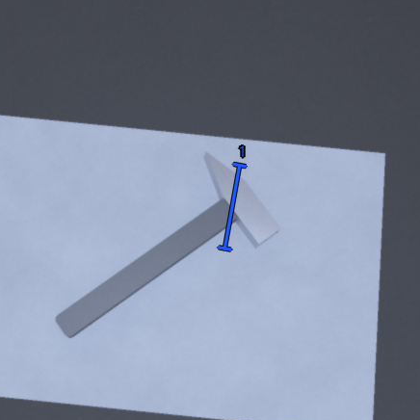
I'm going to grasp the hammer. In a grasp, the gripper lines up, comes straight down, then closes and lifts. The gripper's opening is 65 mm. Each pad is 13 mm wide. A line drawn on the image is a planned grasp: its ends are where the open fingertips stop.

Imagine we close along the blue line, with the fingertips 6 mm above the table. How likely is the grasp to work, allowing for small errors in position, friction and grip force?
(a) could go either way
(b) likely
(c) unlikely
b
